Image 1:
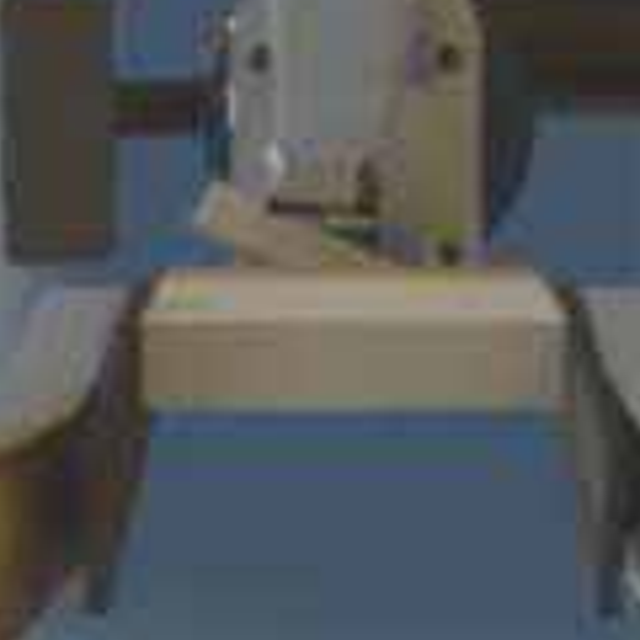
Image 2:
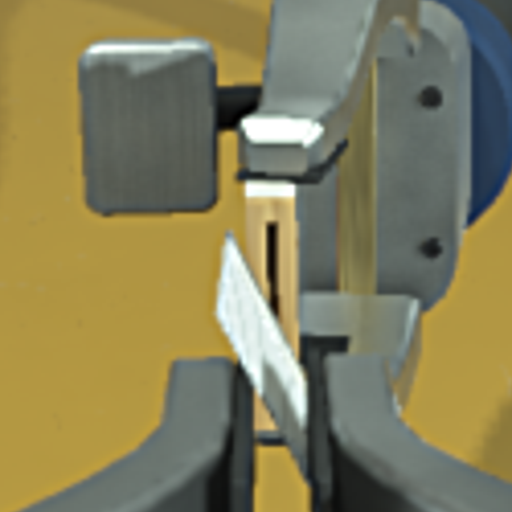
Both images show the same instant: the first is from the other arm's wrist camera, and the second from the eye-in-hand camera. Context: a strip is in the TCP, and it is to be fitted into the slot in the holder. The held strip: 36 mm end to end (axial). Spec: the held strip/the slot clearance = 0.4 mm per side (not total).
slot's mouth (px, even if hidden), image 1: (353, 307)
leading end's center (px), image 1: (307, 281)
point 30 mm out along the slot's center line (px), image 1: (353, 255)
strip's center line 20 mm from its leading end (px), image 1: (312, 249)
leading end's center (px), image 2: (275, 322)
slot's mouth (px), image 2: (273, 318)
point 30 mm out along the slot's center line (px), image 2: (273, 392)
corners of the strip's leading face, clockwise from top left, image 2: (228, 235), (232, 233), (322, 406), (317, 408)
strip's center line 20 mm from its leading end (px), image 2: (276, 373)
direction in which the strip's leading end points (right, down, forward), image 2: [-0.01, -0.19, 0.98]
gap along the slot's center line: 16 mm
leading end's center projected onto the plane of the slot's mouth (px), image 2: (275, 287)
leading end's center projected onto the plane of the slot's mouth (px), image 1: (303, 311)
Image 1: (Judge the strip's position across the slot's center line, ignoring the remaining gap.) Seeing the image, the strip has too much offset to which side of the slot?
The left
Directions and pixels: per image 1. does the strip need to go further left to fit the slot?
no
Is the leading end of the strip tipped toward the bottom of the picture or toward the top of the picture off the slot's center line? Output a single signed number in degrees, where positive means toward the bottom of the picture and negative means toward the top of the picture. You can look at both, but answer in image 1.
0
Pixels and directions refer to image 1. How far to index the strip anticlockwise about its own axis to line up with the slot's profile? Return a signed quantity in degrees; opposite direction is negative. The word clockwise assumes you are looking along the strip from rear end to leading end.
-25
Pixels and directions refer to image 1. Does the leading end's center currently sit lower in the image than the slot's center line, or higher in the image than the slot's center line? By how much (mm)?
0 mm
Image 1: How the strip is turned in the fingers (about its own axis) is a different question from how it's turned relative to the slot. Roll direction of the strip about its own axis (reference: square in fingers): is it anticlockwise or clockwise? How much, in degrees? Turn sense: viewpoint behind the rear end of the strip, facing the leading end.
25° anticlockwise
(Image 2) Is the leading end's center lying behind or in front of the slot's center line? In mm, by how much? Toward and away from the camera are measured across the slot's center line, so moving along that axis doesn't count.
5 mm in front
